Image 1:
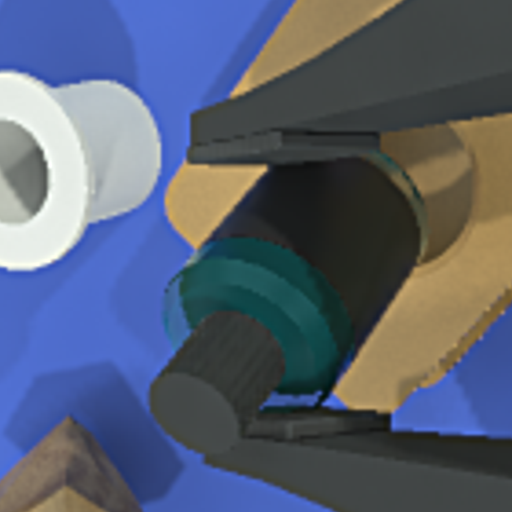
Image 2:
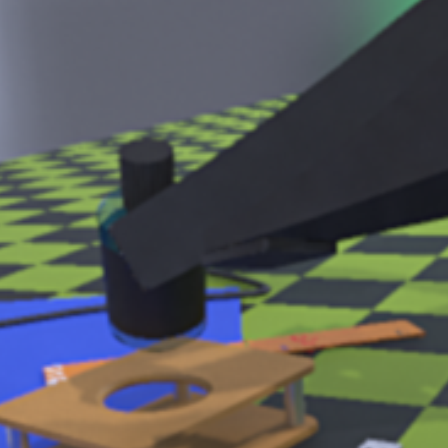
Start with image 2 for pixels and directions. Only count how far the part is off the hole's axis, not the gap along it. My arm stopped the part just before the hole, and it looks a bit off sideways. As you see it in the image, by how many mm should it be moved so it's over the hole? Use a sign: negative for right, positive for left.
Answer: +2.3 mm
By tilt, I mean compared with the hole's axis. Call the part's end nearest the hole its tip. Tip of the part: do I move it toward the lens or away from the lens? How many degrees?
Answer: Toward the lens, 20.6°
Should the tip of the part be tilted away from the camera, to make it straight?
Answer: No
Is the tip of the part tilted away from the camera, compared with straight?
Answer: Yes
